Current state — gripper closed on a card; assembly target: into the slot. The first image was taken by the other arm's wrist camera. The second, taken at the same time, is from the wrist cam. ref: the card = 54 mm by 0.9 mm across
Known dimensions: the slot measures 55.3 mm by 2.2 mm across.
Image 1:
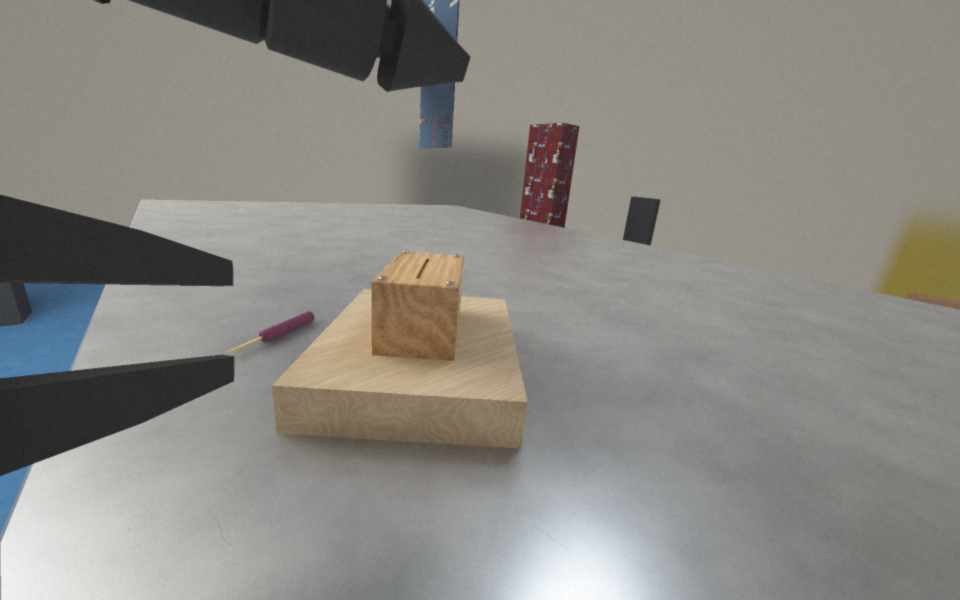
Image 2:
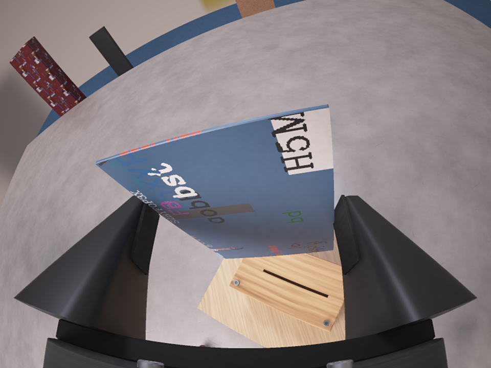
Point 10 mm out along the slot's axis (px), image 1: (423,253)
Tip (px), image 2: (277,255)
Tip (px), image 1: (433,148)
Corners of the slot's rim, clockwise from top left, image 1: (426,258), (429,259), (419,278), (415,278)
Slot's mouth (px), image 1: (423,267)
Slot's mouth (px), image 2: (294,283)
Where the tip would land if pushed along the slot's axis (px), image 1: (428,268)

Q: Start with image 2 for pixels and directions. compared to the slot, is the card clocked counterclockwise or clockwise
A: counterclockwise
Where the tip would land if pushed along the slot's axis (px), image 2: (296,279)
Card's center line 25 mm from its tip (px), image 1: (435,102)

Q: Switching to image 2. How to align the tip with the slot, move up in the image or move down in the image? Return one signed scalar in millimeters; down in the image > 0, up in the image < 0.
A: 3.3

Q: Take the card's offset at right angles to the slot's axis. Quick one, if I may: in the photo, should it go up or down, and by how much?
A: Down, 3.3 mm
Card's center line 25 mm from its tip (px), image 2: (264,239)
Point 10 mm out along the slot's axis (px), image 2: (292,281)

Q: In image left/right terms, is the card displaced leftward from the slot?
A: No

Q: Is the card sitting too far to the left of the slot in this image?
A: No
